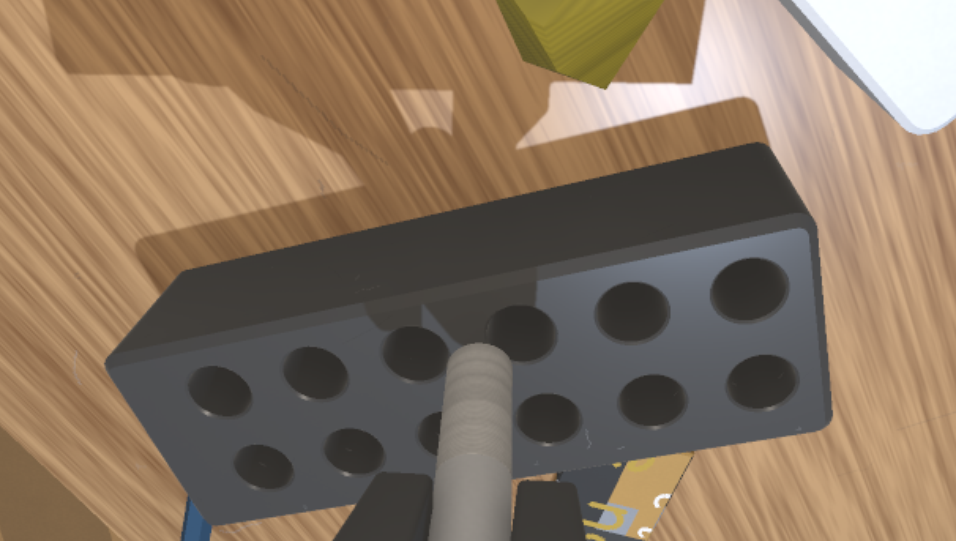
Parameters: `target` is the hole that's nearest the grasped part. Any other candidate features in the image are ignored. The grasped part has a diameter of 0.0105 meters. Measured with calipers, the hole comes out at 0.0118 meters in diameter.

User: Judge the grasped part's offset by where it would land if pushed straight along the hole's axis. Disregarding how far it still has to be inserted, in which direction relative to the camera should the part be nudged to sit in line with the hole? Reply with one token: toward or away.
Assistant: toward

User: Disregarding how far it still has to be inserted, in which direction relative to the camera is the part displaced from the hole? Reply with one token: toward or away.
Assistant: away

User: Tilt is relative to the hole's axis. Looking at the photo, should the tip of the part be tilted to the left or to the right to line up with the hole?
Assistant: To the right.

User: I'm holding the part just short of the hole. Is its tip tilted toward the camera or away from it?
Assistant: Toward the camera.

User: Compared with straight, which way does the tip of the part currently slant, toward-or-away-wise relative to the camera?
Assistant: Toward the camera

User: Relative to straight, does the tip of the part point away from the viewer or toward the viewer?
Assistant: toward

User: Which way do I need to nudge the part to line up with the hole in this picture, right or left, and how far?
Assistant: Right, 6 mm
